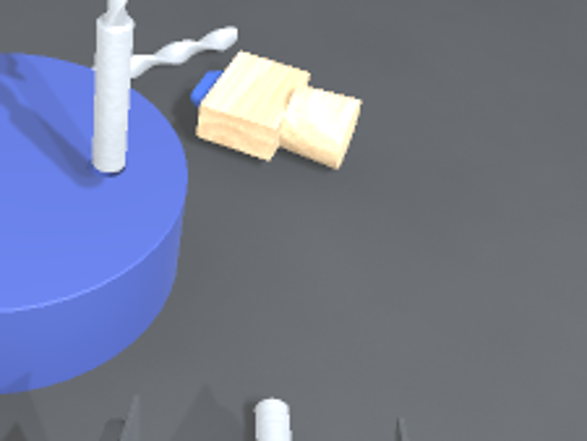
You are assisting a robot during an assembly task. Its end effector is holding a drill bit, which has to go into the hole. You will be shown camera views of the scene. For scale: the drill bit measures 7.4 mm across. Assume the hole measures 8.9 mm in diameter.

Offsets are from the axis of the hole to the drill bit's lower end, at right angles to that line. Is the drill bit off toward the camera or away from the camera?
toward the camera
